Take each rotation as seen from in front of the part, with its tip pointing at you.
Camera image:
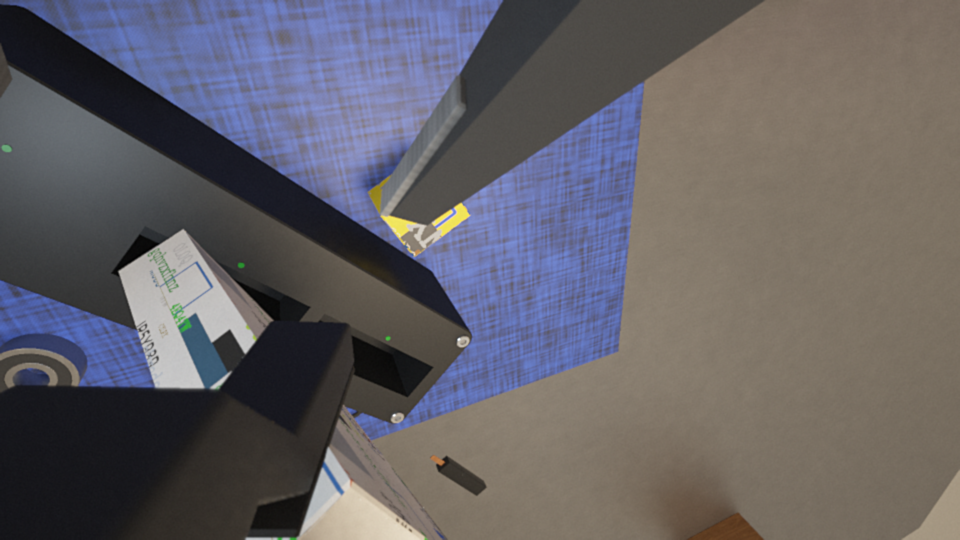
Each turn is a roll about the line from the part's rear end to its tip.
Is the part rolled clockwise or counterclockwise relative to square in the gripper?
Clockwise
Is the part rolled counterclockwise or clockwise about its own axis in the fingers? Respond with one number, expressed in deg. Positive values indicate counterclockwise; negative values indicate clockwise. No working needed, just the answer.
-25
